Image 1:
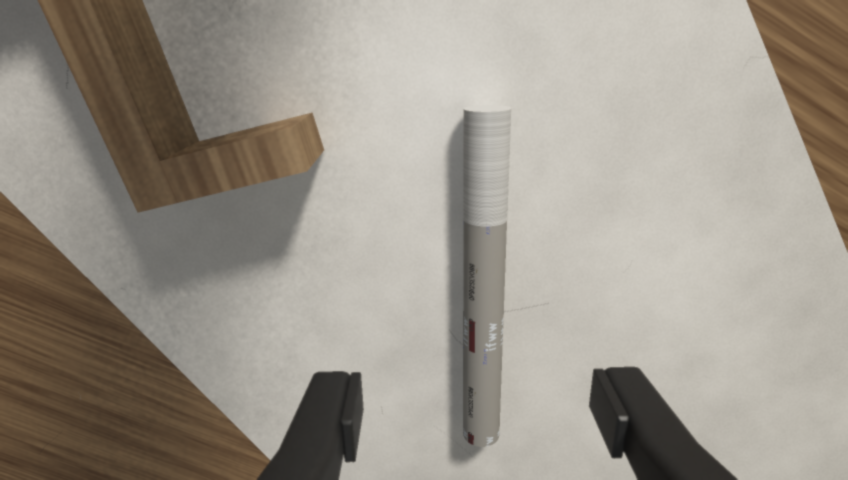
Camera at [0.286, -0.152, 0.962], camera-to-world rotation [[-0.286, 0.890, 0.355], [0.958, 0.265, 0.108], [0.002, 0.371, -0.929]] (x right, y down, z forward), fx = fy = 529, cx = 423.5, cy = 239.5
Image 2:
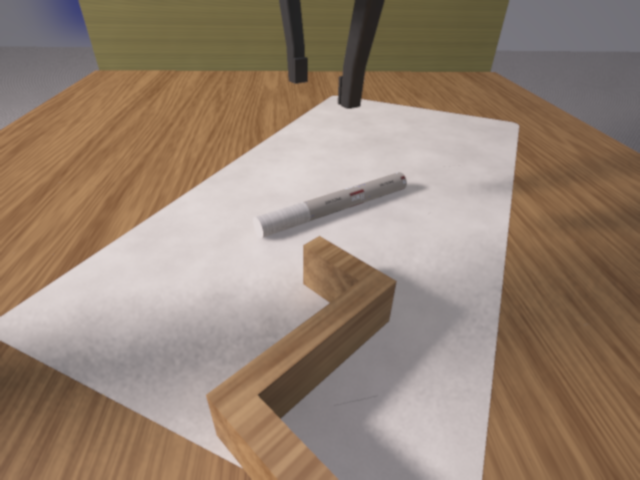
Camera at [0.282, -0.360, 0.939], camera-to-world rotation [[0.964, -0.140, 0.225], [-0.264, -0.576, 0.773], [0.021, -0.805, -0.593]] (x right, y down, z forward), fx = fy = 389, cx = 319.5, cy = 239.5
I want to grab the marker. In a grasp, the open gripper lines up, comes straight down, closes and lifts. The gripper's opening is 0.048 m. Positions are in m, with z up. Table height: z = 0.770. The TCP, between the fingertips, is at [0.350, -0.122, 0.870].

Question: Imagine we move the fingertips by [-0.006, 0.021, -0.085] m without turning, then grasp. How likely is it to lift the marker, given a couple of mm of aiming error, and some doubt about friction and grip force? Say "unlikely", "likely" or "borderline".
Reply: unlikely
